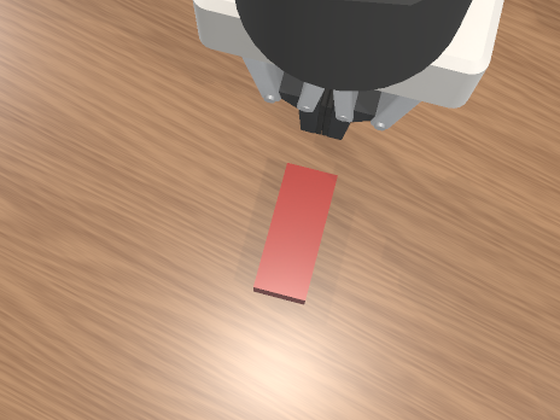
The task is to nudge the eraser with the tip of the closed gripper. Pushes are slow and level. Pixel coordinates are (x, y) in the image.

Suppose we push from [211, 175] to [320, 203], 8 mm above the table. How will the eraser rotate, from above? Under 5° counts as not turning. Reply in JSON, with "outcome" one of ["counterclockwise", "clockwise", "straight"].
{"outcome": "clockwise"}
